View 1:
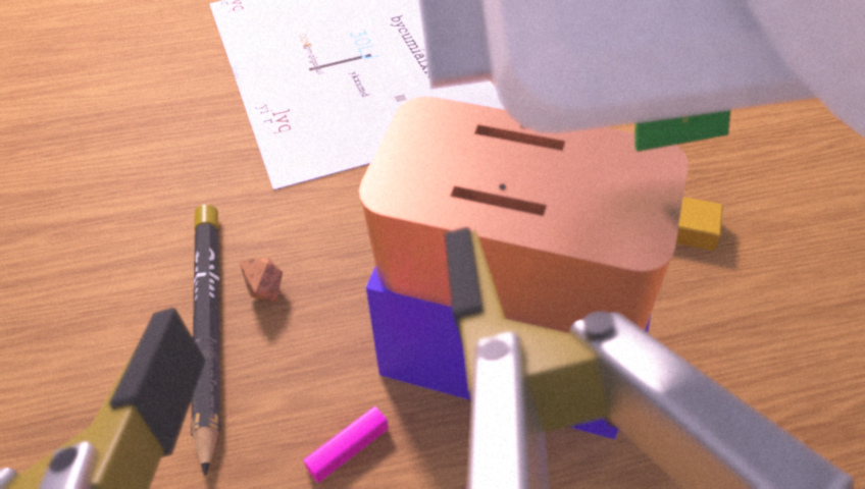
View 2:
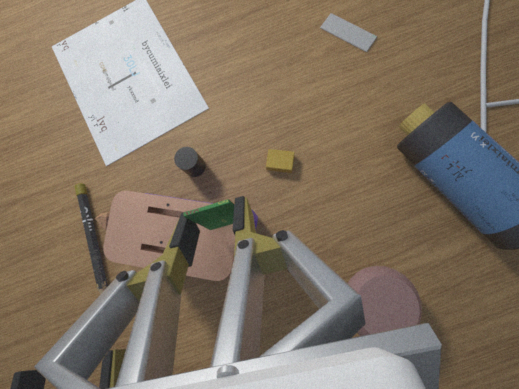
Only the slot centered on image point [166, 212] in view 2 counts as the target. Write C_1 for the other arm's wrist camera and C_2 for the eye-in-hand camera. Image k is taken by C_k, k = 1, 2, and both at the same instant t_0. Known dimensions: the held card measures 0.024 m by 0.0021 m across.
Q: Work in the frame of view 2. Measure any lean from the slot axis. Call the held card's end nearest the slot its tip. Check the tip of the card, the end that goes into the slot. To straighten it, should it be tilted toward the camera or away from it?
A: Away from it
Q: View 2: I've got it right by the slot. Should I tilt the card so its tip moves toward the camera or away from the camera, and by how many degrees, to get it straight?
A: Tip away from the camera, 9.5°
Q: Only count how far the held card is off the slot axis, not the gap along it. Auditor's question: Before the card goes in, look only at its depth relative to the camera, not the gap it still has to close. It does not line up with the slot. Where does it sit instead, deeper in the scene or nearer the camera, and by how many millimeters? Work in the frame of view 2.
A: Nearer the camera, 43 mm
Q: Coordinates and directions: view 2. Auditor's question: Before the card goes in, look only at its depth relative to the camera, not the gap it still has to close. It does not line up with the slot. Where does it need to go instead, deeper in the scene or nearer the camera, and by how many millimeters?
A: Deeper in the scene, 43 mm
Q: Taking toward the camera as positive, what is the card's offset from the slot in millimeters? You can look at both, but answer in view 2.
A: 43 mm
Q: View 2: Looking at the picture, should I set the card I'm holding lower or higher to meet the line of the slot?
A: higher
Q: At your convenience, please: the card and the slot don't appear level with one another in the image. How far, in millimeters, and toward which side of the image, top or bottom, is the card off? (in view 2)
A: Toward the bottom, 6 mm
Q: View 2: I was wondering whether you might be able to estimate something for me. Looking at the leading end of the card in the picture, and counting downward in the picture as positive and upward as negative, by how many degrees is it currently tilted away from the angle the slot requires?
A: +14.3°
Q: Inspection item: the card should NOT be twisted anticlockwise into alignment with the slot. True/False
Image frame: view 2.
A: True
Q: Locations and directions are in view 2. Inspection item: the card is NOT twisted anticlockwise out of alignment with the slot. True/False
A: False
